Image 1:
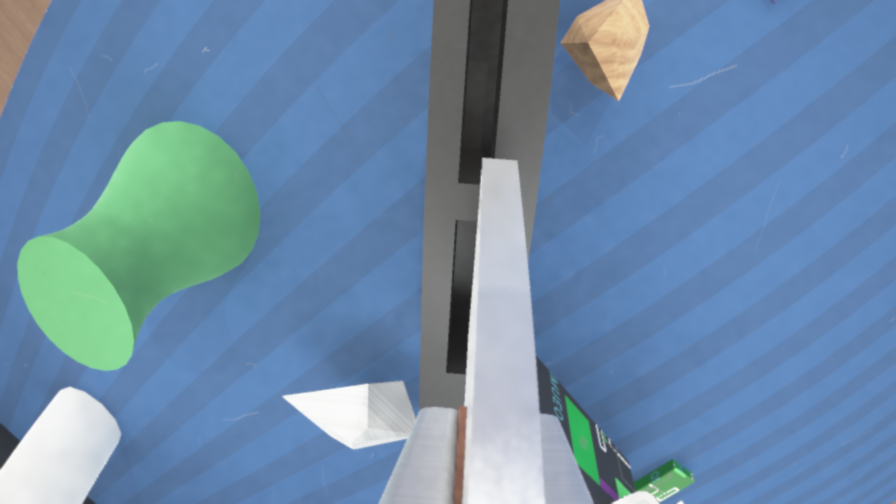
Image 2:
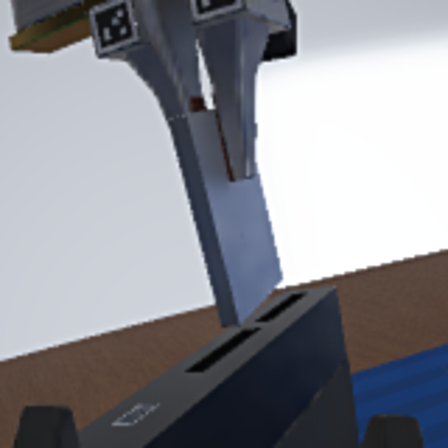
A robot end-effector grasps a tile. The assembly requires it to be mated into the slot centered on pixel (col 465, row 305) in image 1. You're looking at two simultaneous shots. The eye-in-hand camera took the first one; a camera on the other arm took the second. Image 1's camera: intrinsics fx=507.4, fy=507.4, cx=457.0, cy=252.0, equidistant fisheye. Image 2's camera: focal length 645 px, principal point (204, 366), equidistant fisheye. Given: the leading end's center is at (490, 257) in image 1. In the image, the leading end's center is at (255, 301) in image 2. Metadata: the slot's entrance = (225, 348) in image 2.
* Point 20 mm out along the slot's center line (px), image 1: (461, 360)
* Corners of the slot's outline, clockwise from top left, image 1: (455, 219), (488, 222), (472, 375), (445, 373)
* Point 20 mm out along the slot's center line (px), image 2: (213, 286)
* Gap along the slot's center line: 9.9 mm
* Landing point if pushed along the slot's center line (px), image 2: (260, 330)
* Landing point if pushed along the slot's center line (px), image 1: (490, 235)
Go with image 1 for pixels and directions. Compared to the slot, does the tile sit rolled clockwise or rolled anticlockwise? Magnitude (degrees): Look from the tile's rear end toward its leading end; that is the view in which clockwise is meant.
Anticlockwise, 1°
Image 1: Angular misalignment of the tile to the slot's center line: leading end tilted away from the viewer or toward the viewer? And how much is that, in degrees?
Toward, 6°
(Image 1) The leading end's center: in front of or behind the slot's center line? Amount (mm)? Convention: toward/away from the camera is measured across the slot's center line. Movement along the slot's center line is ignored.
In front, 19.0 mm
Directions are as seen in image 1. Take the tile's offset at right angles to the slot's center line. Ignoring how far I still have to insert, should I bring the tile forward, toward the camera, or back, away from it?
I should bring it back.
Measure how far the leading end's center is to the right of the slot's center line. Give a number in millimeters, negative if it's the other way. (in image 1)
5.2
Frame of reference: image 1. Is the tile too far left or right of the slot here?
right
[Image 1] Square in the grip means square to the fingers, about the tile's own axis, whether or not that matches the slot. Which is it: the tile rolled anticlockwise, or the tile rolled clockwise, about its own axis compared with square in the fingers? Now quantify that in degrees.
Anticlockwise, 1°
